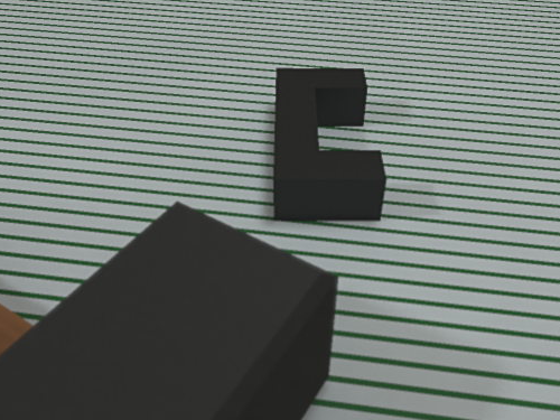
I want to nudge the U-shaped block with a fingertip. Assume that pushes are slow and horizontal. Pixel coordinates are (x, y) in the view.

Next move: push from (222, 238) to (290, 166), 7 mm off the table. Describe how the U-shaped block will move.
It slides, and turns counterclockwise by about 15° (seen from above).
